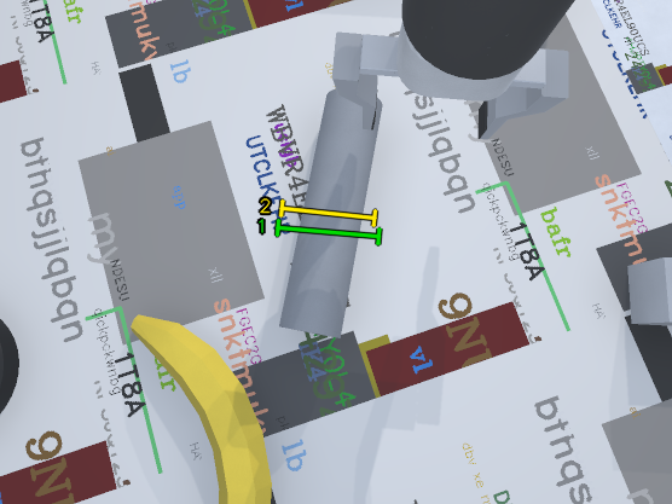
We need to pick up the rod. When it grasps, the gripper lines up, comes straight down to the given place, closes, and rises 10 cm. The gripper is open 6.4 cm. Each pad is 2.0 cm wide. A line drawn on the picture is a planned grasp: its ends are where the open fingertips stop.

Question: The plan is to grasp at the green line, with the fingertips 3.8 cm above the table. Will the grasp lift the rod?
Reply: No
